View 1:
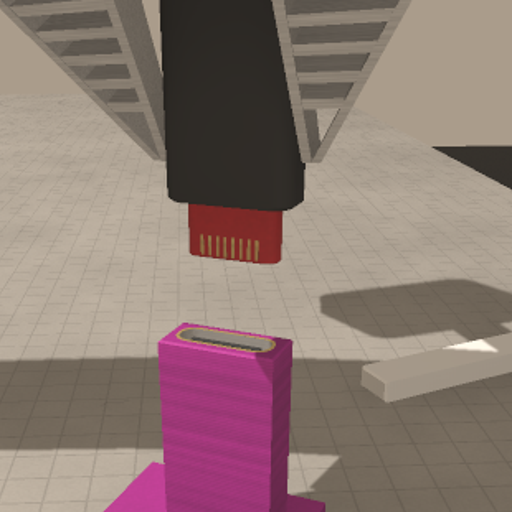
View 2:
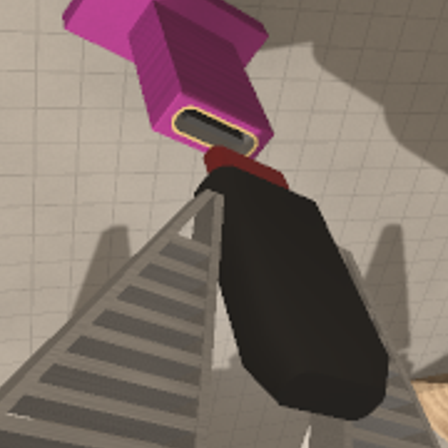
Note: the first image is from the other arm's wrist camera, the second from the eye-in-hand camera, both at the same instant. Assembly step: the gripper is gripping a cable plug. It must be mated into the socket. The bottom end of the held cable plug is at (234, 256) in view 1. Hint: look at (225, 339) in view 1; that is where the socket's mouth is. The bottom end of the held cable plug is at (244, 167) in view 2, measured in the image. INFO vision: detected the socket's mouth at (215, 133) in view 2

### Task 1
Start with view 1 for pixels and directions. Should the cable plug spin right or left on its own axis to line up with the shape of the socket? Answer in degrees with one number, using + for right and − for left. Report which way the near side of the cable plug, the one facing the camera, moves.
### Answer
0
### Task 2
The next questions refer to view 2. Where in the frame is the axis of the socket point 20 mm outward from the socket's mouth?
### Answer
(239, 199)
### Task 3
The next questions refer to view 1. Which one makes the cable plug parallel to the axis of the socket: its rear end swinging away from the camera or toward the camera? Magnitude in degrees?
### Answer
0 degrees
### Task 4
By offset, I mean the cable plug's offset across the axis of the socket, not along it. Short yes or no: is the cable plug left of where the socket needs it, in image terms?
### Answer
No
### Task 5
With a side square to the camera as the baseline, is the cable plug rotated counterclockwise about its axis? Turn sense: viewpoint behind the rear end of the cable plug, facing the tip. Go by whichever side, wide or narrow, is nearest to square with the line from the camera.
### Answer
No
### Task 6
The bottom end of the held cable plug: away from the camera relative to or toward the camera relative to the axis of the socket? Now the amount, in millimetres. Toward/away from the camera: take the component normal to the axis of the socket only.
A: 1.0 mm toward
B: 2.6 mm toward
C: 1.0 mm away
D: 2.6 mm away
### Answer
D
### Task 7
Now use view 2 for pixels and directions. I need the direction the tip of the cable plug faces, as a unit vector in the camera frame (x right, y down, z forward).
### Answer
[-0.33, -0.58, 0.74]
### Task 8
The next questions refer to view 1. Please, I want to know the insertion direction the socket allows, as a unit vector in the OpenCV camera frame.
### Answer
[0.01, 0.89, 0.46]
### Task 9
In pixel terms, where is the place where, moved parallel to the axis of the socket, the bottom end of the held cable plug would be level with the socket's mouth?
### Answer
(234, 333)
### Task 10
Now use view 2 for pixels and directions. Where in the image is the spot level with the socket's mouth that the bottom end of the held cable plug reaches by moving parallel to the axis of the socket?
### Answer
(227, 122)
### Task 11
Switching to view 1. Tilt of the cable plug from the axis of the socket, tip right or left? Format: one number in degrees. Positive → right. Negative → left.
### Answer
0
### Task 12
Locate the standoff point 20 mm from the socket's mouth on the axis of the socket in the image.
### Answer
(224, 229)
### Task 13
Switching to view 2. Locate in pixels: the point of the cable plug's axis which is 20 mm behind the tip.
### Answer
(273, 243)
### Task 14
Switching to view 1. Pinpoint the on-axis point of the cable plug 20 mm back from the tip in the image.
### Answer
(234, 136)
